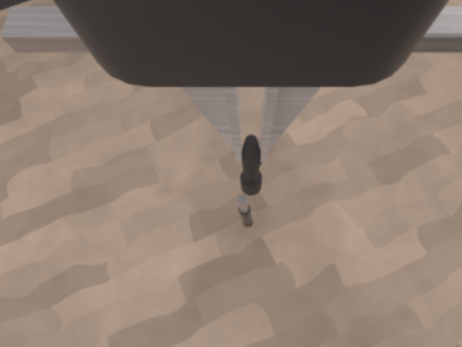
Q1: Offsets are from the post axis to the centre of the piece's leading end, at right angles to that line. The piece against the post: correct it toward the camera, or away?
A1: toward the camera
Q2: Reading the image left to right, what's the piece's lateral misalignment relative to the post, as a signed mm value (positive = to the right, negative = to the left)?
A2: +8.3 mm
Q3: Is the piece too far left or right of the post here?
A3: right
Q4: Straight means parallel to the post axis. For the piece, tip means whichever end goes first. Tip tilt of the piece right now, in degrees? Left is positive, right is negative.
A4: +2°
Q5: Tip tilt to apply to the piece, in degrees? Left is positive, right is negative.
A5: -2°
